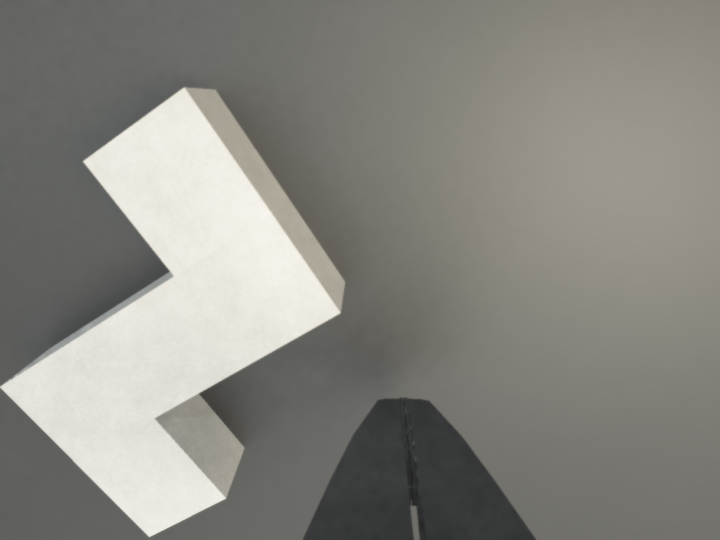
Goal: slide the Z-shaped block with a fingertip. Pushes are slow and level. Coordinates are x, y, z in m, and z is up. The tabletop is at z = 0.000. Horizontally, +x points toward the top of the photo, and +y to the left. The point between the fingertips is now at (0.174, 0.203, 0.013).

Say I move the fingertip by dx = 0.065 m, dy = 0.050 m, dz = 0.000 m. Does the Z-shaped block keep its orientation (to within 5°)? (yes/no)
no
